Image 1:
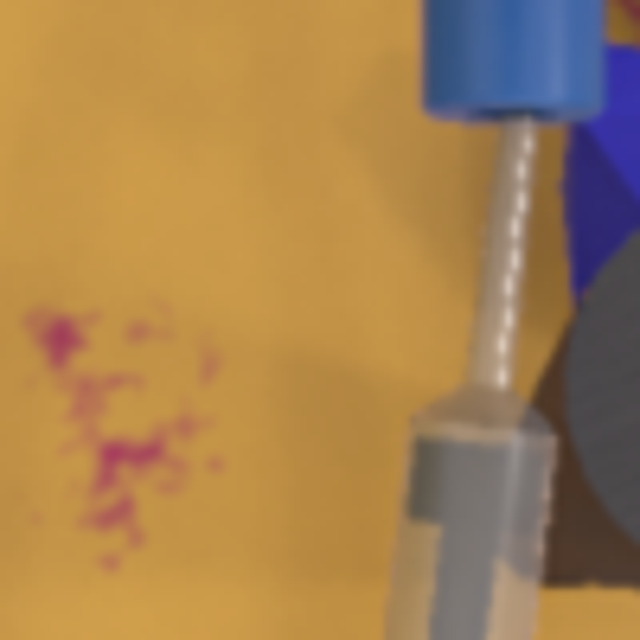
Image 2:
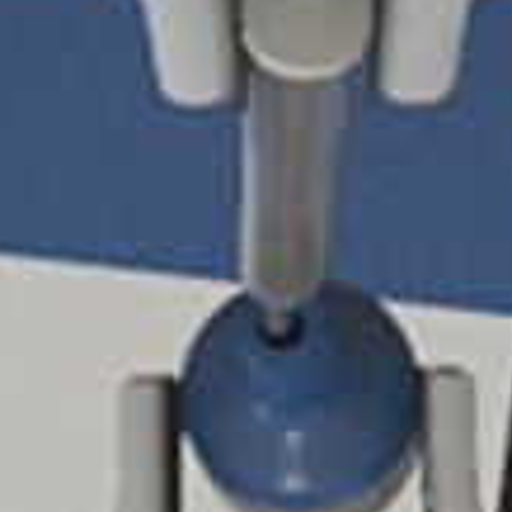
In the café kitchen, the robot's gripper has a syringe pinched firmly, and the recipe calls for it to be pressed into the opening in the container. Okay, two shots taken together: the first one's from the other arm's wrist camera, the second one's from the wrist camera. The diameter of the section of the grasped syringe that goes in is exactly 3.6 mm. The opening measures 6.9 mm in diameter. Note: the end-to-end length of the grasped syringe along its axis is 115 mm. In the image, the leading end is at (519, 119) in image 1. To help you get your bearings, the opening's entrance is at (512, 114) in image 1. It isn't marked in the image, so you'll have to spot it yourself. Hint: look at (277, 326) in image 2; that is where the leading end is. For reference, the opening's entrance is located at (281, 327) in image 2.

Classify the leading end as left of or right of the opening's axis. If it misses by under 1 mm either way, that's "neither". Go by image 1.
neither

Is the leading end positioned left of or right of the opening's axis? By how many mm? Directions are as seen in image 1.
Right, 0.6 mm

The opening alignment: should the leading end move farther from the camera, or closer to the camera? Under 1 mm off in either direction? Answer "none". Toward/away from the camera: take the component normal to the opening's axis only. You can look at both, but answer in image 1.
none
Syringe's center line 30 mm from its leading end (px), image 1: (471, 523)
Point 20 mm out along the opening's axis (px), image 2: (268, 278)
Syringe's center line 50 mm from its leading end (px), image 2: (289, 185)
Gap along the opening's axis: 0.3 mm
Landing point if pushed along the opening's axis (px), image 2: (278, 326)
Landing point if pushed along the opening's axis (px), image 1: (519, 115)
